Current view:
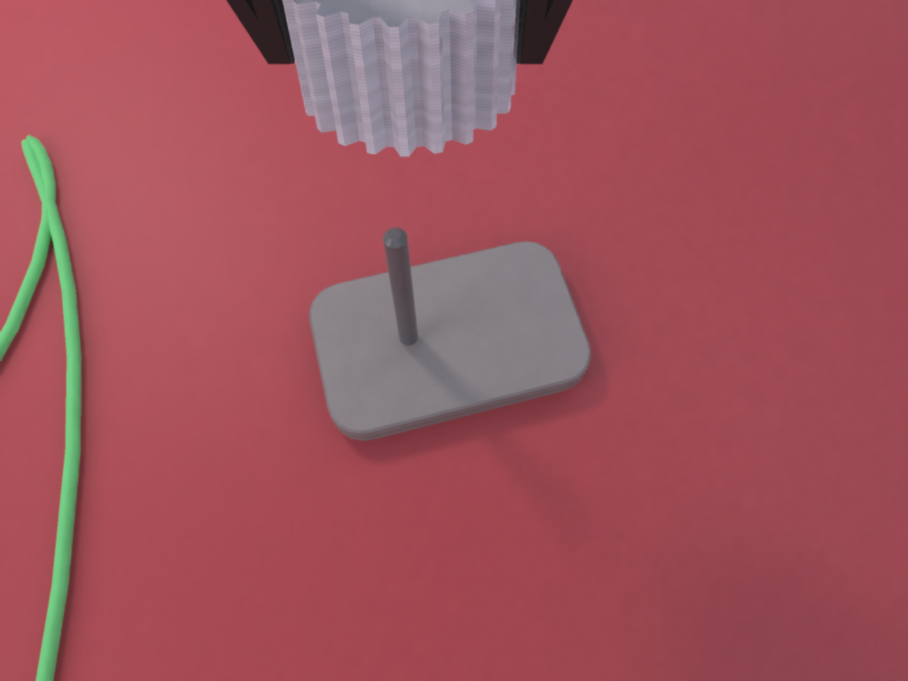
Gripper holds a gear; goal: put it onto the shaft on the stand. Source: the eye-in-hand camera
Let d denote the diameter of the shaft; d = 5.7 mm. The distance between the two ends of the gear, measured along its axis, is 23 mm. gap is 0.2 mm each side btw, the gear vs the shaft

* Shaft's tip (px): [394, 234]
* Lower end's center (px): [409, 88]
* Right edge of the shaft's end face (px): [401, 233]
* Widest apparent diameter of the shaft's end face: 13 px
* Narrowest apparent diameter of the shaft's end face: 11 px
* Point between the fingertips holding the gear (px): [406, 46]
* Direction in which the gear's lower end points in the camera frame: [0.02, 0.60, 0.80]
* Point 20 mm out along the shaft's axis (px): [387, 180]
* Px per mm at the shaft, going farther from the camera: 3.7
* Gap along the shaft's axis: 3.72 cm
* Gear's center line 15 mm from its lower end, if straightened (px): [404, 23]

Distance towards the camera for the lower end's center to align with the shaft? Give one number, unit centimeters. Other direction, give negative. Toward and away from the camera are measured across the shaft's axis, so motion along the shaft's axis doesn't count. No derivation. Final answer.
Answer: 0.75

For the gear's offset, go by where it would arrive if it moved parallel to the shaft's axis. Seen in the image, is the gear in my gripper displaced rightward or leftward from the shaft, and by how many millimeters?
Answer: Rightward, 6.2 mm

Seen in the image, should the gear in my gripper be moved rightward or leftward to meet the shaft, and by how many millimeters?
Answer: Leftward, 6.2 mm

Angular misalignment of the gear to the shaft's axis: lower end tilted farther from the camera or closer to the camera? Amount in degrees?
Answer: Closer, 13 degrees
